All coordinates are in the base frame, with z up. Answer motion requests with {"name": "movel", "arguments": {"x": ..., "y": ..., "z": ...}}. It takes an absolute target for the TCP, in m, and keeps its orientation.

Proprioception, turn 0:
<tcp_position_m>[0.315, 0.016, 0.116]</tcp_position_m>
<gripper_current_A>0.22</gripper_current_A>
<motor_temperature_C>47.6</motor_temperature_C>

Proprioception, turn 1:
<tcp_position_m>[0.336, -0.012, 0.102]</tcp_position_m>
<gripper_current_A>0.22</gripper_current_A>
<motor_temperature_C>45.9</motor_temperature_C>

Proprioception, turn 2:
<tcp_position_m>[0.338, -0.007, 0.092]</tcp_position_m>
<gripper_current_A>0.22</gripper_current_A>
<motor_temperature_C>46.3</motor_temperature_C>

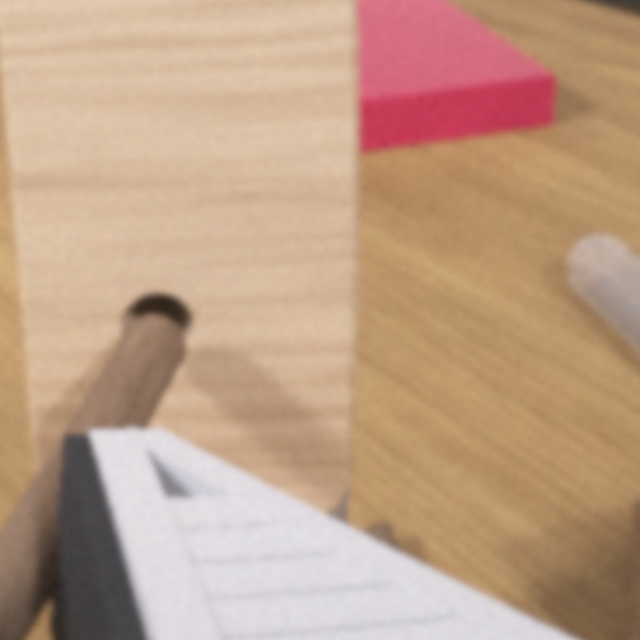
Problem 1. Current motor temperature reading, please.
46.3 C
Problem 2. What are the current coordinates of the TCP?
[0.338, -0.007, 0.092]
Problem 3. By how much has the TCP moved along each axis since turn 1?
[0.002, 0.005, -0.010]
